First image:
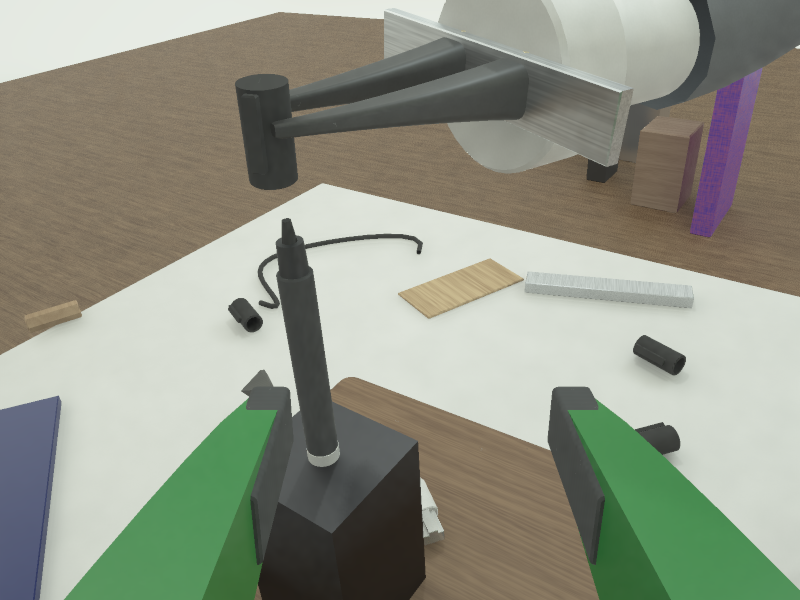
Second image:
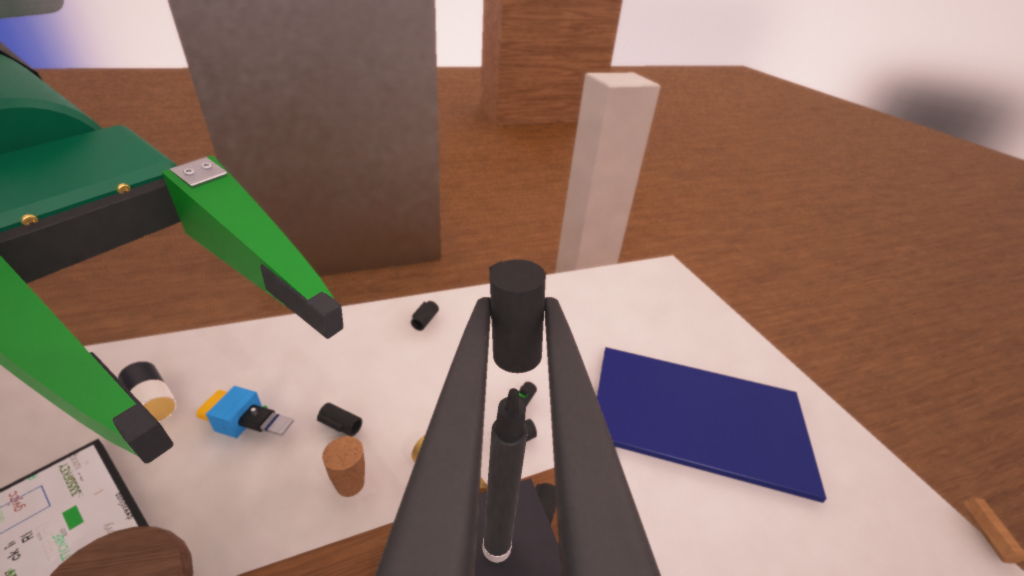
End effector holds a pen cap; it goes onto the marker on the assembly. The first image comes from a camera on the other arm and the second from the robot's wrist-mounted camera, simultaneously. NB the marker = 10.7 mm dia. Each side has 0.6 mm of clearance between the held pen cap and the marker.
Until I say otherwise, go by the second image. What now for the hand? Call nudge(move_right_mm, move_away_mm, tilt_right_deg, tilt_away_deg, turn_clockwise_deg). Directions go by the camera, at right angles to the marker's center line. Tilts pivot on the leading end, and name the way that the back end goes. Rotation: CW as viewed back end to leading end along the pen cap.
nudge(0.1, -1.9, 4, 1, 0)
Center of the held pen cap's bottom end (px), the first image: [273, 179]
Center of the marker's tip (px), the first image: [286, 220]
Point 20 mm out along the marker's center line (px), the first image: [277, 163]
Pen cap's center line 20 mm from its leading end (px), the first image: [266, 119]
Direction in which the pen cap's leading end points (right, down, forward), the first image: [0.01, 0.81, 0.58]
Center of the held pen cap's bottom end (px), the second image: [517, 355]
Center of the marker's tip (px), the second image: [513, 391]
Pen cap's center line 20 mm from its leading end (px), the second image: [517, 307]
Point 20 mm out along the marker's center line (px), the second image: [518, 348]
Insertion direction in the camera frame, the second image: [-0.07, 0.80, 0.60]
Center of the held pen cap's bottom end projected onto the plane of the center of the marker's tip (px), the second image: [514, 387]
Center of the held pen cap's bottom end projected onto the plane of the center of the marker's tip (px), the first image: [280, 221]

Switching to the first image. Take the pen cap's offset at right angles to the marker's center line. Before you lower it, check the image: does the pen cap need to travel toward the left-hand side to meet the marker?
No

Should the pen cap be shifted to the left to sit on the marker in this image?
No

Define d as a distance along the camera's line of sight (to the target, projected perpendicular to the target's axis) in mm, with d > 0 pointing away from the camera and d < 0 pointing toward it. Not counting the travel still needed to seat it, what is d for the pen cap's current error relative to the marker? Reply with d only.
-0.7

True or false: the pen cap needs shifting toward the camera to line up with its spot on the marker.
False

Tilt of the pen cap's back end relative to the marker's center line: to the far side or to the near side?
Near side

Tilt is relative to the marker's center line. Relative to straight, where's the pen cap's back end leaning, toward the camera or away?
It's leaning toward the camera.
